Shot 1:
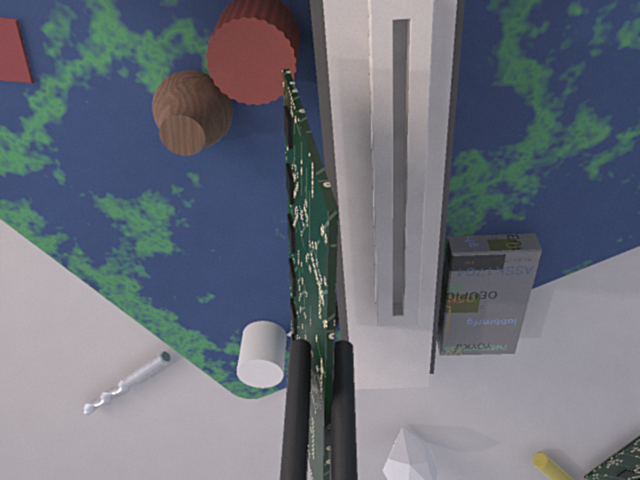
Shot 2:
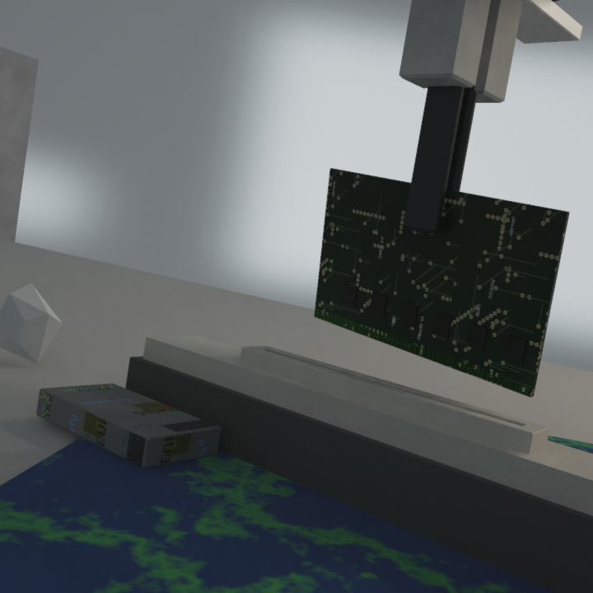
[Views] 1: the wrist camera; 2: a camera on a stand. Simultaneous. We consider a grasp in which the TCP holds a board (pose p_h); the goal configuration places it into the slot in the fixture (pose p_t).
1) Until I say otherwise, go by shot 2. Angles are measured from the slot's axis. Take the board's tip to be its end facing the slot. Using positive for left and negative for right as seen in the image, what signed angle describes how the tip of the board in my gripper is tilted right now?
-2°

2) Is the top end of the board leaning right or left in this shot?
Left.

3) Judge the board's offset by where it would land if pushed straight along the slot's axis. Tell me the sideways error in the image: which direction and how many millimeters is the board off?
Right, 9.1 mm

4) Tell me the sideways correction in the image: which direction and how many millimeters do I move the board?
Left, 9.1 mm

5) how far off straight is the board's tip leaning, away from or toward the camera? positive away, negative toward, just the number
+11°

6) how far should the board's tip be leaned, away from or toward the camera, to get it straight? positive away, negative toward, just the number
-11°

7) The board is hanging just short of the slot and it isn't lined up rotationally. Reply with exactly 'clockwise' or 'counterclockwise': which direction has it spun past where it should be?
clockwise

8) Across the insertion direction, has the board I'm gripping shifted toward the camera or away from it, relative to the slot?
It has shifted away from the camera.
